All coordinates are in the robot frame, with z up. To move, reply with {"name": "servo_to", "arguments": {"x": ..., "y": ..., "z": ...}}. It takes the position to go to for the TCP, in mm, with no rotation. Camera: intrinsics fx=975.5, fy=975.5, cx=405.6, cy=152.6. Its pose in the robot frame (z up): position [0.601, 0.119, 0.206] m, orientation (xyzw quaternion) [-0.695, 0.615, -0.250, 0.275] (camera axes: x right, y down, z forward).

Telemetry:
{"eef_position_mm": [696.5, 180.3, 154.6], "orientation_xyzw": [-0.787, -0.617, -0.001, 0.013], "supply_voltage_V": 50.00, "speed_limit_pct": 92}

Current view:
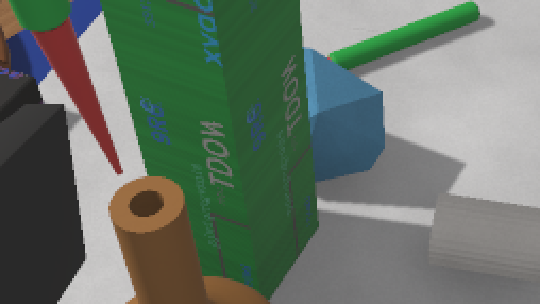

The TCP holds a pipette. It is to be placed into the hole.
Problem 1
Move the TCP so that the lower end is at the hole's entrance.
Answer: {"name": "servo_to", "arguments": {"x": 700.5, "y": 179.4, "z": 142.6}}
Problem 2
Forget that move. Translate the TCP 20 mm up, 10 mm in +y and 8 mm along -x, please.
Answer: {"name": "servo_to", "arguments": {"x": 688.5, "y": 190.3, "z": 174.6}}
